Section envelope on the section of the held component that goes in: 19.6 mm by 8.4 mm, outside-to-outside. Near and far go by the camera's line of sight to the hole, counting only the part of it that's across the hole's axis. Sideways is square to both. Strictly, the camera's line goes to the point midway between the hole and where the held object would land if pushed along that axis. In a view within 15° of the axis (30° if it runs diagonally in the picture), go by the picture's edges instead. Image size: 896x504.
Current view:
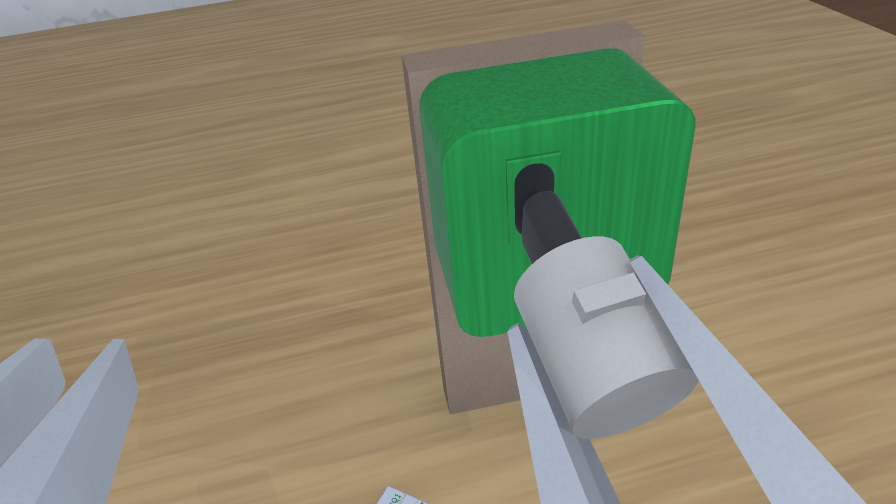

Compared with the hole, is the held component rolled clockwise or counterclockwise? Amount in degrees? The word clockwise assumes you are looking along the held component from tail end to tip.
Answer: Counterclockwise, 3 degrees

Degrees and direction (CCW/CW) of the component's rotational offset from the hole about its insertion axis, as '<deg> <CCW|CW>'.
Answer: 3 CCW

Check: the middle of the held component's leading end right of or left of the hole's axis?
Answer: Left

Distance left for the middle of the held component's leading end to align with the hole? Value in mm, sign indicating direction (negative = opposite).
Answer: -1

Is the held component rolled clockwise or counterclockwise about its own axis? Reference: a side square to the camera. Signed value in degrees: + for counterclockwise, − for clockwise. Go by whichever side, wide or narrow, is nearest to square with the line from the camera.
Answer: -19

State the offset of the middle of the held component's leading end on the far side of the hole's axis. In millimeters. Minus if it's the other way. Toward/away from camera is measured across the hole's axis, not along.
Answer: -3

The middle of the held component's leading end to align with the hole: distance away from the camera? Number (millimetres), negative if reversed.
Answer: 3

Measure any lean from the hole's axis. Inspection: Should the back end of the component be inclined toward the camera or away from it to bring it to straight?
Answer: The back end should be inclined 17° toward the camera.

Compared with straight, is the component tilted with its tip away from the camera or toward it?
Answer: It's tilted with its tip toward the camera.

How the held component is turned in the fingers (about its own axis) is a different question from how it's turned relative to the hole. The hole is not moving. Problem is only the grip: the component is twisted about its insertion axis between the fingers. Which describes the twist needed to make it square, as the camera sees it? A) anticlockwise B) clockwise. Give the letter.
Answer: A

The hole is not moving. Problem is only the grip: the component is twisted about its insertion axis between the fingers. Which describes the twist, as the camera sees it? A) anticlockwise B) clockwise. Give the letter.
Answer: B
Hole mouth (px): (534,201)
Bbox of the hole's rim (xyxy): [514, 163, 554, 236]
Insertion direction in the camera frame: [-0.18, -0.58, 0.79]
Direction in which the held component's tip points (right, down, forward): [-0.29, -0.76, 0.58]
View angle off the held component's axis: 56 degrees
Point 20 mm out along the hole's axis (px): (561,250)
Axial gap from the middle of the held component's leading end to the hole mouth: 11 mm
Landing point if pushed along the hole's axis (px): (525,193)
